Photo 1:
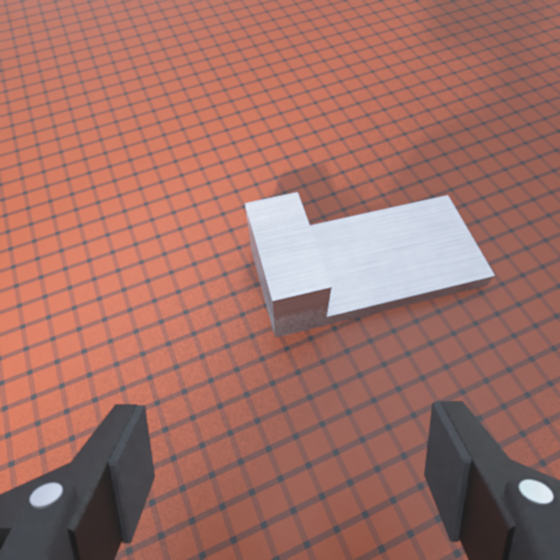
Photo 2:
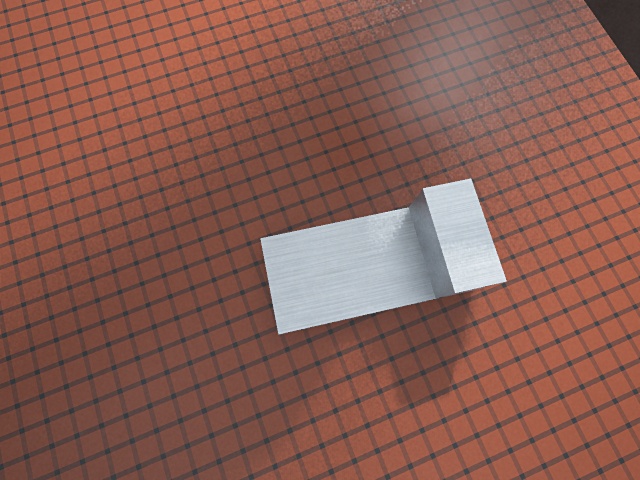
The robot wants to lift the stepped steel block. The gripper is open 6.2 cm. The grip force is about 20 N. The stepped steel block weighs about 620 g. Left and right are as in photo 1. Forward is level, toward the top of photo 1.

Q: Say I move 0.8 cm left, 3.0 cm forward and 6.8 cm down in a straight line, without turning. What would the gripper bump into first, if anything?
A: Nothing
